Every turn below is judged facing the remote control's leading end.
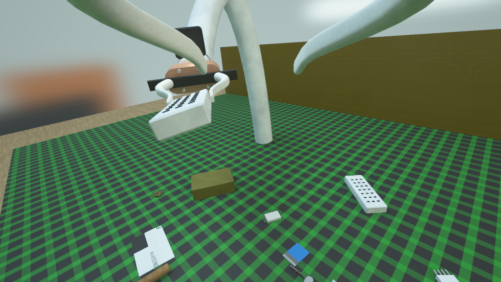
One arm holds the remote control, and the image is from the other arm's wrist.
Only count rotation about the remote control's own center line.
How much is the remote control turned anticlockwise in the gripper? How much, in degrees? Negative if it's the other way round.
11.0
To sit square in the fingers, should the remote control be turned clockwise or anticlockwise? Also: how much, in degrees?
11.0° clockwise
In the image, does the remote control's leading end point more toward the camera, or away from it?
Toward
